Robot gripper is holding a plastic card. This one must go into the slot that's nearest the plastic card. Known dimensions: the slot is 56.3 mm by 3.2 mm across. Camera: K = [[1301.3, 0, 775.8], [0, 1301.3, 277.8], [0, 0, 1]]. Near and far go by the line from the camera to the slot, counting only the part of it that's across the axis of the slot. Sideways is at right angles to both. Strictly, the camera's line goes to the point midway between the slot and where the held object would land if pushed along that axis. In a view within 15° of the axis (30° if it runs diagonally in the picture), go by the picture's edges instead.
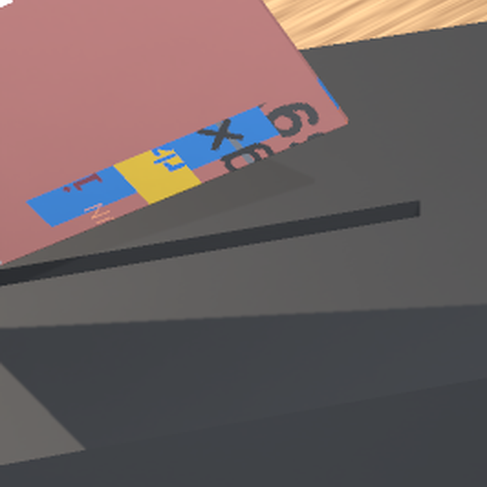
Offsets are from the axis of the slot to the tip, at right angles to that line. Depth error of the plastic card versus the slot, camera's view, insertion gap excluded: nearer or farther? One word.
nearer
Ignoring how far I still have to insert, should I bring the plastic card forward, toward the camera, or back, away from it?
I should bring it back.
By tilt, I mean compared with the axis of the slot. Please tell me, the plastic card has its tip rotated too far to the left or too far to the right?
Too far to the right.
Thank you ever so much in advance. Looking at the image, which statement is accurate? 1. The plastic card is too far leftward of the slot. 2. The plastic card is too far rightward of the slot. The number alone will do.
1
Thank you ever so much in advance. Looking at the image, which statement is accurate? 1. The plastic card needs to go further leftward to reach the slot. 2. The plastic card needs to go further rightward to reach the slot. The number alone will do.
2
